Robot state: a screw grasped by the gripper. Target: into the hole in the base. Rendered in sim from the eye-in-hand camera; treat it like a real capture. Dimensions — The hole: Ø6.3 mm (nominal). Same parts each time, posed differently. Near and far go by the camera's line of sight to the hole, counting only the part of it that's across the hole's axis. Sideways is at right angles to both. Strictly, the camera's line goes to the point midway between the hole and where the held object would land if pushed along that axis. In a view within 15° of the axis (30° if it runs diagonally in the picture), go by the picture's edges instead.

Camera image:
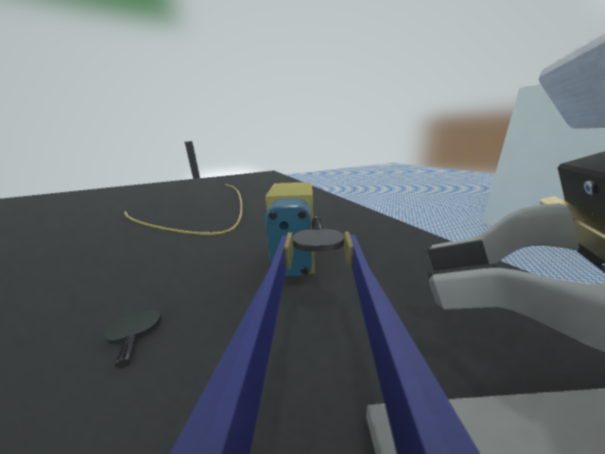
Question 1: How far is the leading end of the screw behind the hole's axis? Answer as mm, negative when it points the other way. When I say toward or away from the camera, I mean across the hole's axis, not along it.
-5
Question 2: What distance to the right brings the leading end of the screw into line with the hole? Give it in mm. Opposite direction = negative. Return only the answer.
-20
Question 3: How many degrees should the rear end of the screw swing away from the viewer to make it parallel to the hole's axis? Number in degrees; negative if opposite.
0
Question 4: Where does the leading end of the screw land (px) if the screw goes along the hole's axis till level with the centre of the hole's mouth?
(316, 220)

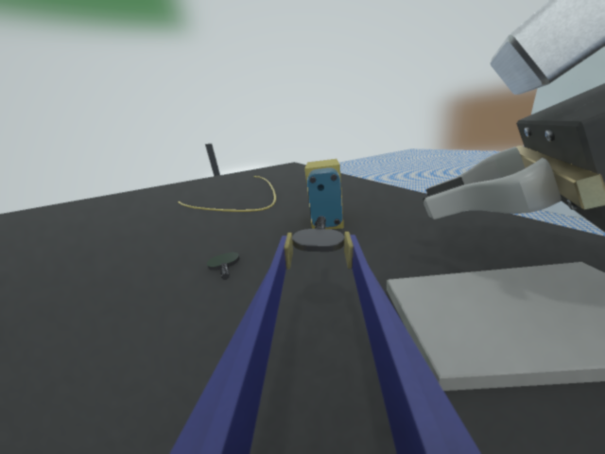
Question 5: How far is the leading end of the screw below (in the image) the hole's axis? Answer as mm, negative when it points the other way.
+5
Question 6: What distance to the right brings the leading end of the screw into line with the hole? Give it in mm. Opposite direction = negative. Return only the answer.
0
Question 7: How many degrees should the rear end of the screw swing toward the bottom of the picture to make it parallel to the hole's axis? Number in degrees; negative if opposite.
0
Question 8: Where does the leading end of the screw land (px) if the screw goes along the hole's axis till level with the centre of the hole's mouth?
(320, 192)

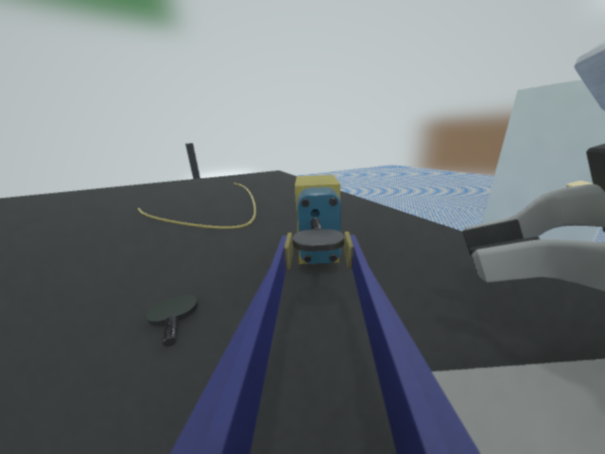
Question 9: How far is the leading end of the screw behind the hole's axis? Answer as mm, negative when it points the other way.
+2
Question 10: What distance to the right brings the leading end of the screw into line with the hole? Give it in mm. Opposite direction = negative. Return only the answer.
+1
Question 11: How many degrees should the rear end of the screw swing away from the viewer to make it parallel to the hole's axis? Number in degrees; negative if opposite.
0
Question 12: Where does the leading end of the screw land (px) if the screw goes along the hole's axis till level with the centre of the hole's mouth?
(314, 216)

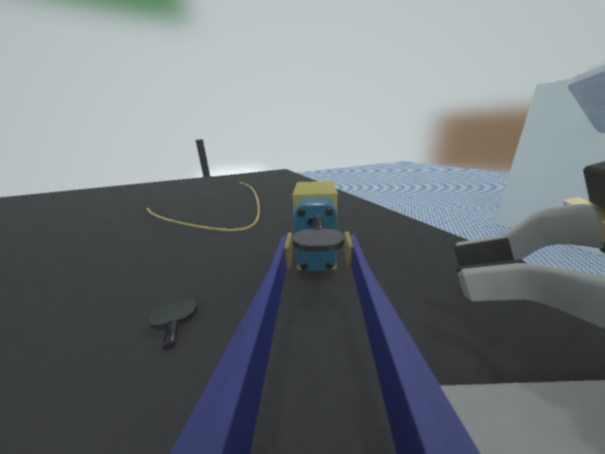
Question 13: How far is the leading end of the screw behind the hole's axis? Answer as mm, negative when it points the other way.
-6
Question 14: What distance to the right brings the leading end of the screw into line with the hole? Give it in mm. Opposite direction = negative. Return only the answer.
-4
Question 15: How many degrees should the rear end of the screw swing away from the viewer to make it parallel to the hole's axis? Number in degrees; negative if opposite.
-1
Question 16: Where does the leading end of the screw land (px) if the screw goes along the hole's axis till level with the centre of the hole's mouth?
(317, 214)

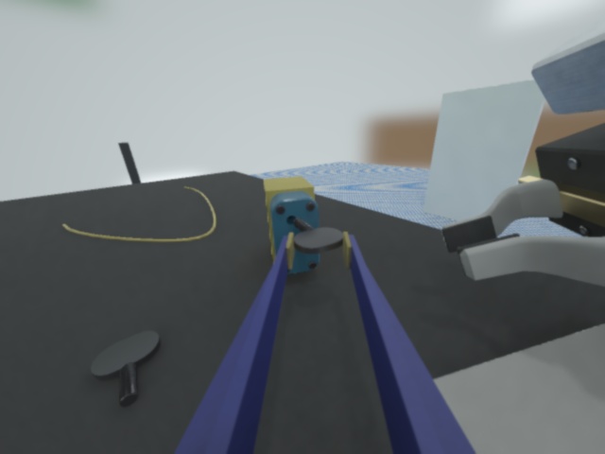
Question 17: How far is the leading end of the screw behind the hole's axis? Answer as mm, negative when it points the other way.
+2
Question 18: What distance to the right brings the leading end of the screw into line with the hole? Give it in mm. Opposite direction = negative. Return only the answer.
-3
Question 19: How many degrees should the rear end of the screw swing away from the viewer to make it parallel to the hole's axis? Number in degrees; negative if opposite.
-7
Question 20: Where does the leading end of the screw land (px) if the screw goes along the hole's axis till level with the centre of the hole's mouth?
(297, 221)

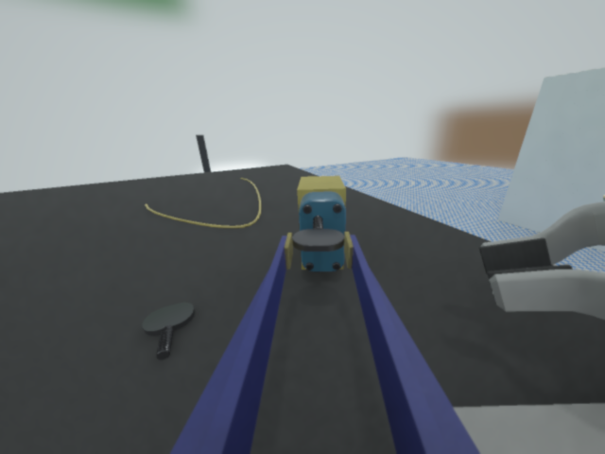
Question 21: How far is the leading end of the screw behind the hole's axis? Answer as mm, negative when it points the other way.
0
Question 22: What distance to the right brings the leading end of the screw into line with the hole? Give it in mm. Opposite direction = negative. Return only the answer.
0
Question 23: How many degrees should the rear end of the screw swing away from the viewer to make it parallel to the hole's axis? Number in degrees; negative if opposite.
0
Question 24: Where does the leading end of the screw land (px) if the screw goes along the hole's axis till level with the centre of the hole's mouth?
(317, 220)

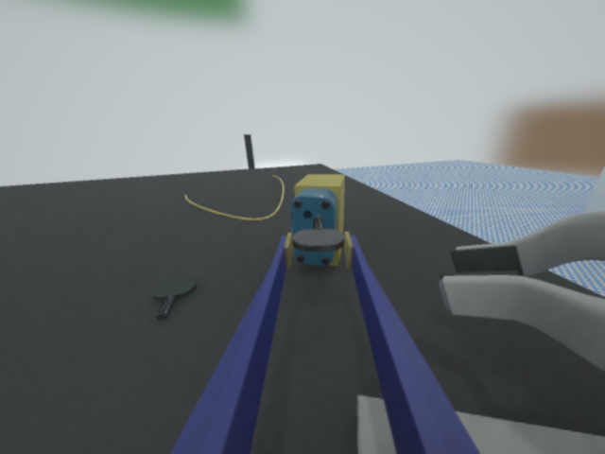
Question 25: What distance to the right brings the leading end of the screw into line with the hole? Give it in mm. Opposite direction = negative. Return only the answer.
-7
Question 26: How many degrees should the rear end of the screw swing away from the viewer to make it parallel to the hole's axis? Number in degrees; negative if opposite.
+5
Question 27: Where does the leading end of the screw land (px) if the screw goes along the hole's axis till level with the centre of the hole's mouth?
(319, 216)

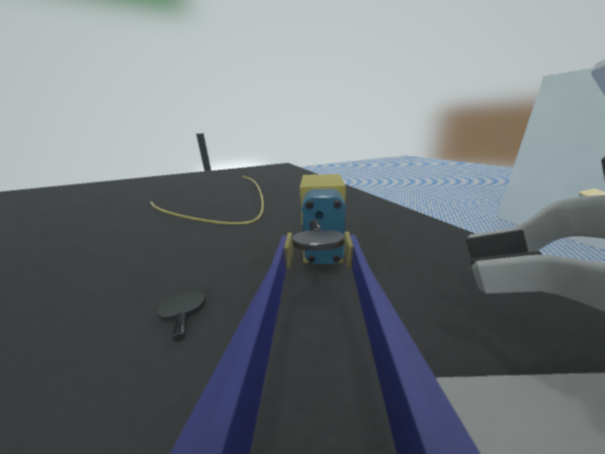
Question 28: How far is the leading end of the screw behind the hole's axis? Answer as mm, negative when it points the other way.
+1
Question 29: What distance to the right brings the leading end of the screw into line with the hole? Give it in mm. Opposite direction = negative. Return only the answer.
+3
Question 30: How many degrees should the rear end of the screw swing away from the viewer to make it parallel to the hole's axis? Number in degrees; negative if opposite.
+5
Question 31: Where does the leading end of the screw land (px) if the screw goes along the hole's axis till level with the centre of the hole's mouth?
(314, 217)
